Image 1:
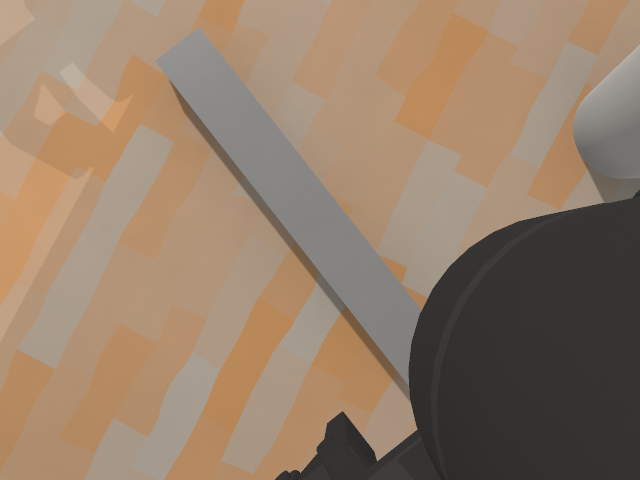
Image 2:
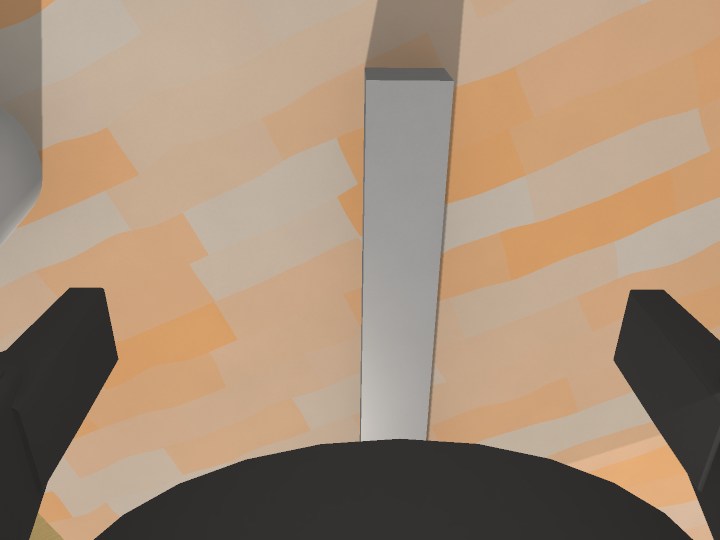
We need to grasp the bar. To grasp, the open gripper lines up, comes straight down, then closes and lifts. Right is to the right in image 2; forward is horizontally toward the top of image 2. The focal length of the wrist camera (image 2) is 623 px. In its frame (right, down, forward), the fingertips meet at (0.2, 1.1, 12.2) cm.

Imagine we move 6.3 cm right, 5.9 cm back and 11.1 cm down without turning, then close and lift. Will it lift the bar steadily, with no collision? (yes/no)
no
